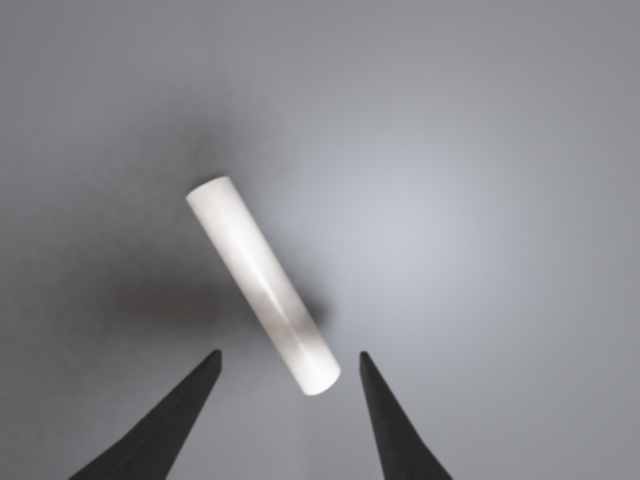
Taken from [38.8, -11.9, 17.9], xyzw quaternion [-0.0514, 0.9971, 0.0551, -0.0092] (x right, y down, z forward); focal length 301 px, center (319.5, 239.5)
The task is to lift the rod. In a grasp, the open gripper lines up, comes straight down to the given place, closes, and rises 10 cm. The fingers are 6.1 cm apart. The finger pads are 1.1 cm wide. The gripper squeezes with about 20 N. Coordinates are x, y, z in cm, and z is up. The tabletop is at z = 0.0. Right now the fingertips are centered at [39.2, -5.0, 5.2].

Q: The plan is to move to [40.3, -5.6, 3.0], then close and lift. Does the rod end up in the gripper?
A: No

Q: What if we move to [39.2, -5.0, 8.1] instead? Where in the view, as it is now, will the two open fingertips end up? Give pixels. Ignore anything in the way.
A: [195, 402] and [371, 404]

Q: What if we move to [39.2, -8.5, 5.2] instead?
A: [227, 283] and [368, 285]
